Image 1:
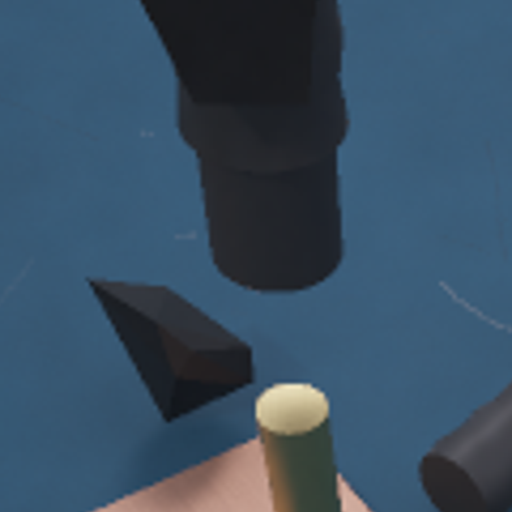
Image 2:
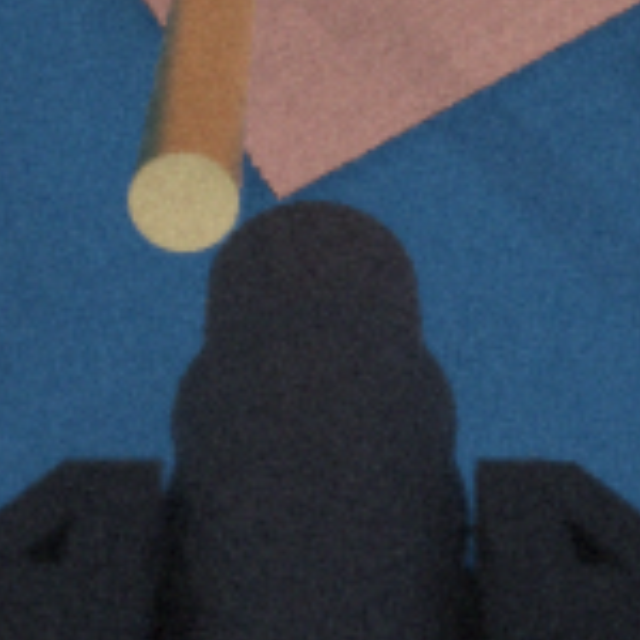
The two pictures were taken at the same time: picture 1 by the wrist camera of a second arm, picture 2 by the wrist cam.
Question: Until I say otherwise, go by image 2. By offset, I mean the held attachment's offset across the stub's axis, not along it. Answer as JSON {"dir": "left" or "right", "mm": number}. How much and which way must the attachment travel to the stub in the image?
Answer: {"dir": "left", "mm": 7.4}
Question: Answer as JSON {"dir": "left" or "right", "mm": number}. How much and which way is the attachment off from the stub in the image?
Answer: {"dir": "right", "mm": 7.4}
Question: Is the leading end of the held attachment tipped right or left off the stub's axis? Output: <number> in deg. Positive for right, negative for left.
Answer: -1
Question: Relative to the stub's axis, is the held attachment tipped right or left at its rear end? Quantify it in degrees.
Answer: 1° right
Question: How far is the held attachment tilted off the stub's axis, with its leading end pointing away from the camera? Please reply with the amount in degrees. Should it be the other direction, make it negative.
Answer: -2
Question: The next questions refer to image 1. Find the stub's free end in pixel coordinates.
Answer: x=291, y=408
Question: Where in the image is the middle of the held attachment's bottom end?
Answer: x=277, y=252
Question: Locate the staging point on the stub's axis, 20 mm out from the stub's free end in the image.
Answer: x=260, y=216
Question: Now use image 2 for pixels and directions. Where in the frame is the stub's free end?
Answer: x=183, y=202
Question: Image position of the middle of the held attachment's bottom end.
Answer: x=312, y=291
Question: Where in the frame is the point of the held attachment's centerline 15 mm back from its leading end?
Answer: x=314, y=458
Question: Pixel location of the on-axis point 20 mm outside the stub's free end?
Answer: x=157, y=380
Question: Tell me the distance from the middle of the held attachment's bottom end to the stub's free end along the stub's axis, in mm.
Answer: 10.7
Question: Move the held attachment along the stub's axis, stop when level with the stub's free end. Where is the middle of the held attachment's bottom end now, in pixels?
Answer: x=312, y=204
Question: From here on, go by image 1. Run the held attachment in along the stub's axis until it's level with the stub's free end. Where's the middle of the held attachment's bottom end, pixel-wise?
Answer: x=293, y=351
